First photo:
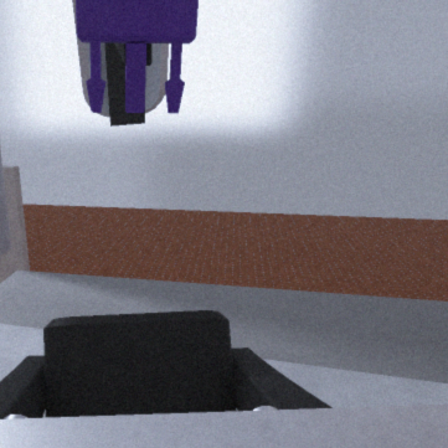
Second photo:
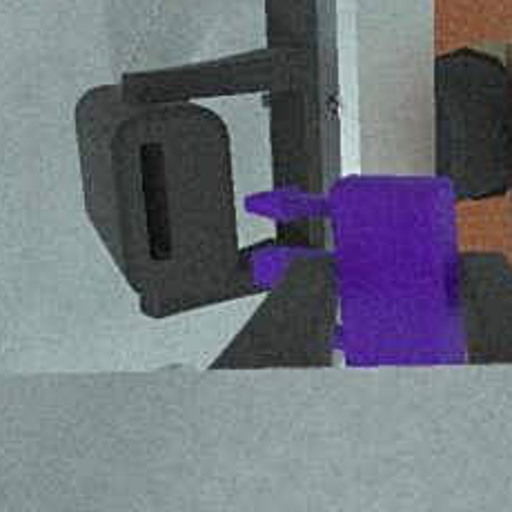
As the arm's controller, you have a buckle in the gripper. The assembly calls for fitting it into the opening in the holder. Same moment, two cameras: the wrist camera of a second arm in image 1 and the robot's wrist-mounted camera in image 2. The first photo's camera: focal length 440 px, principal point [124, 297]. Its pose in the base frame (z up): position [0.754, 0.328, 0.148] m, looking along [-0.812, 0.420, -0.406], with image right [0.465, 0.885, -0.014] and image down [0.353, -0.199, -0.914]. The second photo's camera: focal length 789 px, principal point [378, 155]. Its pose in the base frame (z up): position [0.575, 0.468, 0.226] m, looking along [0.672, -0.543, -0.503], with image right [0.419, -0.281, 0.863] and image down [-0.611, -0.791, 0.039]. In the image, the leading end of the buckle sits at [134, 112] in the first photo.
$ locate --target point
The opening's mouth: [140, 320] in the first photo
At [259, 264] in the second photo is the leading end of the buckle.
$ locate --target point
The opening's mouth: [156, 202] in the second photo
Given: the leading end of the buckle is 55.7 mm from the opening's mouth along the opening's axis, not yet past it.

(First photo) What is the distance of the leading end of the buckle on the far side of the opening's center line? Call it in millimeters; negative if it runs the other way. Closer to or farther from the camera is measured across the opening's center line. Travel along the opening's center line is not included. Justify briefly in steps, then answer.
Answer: The first photo: leading end at [134, 112], opening at [140, 320]
The second photo: leading end at [259, 264], opening at [156, 202]
Let g be the gap along the axis, d the offset away from the first photo's camera, and s the offset to the right in the first photo
s ≈ 1.4 mm
In the first photo it looks 55.9 mm out along the axis: 1.0 g - 0.1 d = 55.9
In the second photo it looks -4.4 mm across the axis (down is positive): 0.77 d - 0.64 s = -4.4
Solving: g = 55.4 mm, d = -4.6 mm
Answer: -4.6
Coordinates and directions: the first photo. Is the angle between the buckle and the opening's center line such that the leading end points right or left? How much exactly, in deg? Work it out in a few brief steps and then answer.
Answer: Leading end at [134, 112]
20 mm back along its center line: [136, 26]
If it were straight, that would be at [131, 45]
The difference has a component of 5.8 px right
At about 3.8 px/mm, that's 5.8 / 3.8 = 1.5 mm
Its back end leans asin(1.5 / 20) = 4° that way, so its leading end points left
Answer: 4° left
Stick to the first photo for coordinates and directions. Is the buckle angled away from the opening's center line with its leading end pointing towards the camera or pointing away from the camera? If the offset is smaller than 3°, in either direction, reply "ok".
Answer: away
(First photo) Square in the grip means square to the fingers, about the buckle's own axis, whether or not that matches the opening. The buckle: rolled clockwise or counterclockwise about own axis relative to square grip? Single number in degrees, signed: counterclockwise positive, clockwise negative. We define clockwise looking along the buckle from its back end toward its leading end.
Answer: 6
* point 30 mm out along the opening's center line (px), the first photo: [134, 210]
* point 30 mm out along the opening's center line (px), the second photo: [190, 236]
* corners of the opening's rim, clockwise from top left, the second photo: [138, 144], [162, 141], [173, 258], [150, 262]
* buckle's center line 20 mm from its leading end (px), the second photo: [366, 275]
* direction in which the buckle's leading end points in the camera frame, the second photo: [-0.87, -0.01, 0.49]
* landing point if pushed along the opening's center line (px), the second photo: [176, 194]
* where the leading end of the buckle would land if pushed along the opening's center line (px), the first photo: [146, 318]
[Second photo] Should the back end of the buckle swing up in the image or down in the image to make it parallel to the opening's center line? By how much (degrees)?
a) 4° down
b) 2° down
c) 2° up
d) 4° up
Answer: a
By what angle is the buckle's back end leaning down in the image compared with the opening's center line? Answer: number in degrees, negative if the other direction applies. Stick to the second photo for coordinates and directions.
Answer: -4
